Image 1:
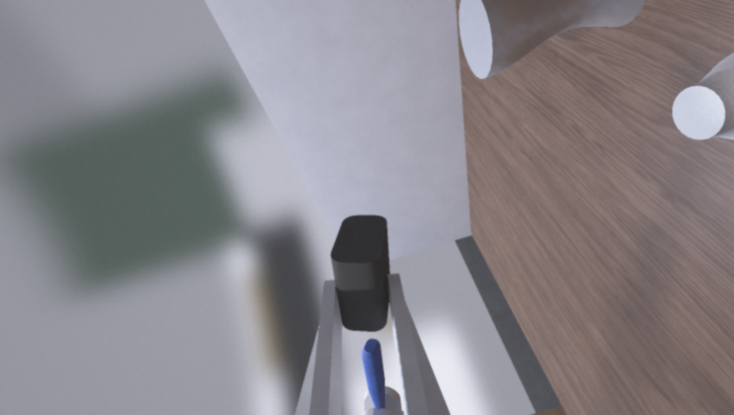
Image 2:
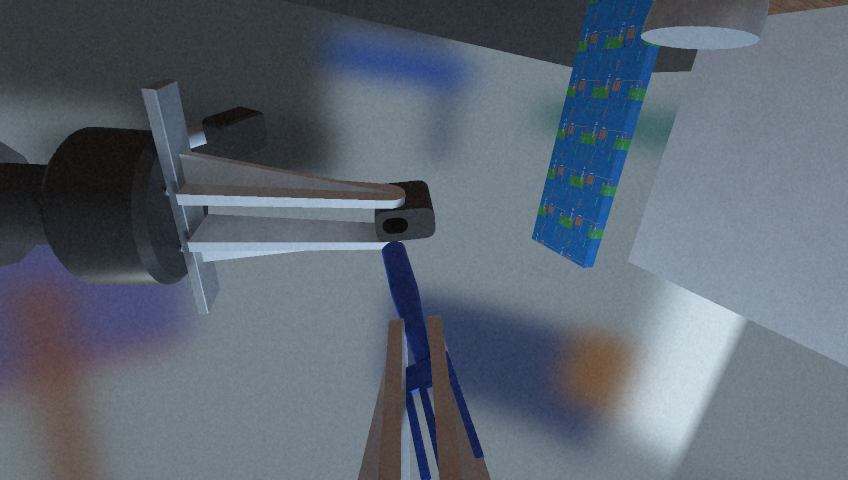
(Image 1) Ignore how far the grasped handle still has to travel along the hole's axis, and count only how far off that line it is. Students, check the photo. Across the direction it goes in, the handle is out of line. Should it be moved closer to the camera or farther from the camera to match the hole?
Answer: Farther
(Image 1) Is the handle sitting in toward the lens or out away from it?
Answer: in
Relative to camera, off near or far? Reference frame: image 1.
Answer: Near
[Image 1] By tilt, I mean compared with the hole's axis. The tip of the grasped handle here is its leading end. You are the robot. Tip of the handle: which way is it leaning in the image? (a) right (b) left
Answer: b
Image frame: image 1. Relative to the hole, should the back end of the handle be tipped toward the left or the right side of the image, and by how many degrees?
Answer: Toward the left side, 2 degrees
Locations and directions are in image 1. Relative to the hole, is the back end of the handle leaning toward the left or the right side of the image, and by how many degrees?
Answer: Toward the right side, 2 degrees
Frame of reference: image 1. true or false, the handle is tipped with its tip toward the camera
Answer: true
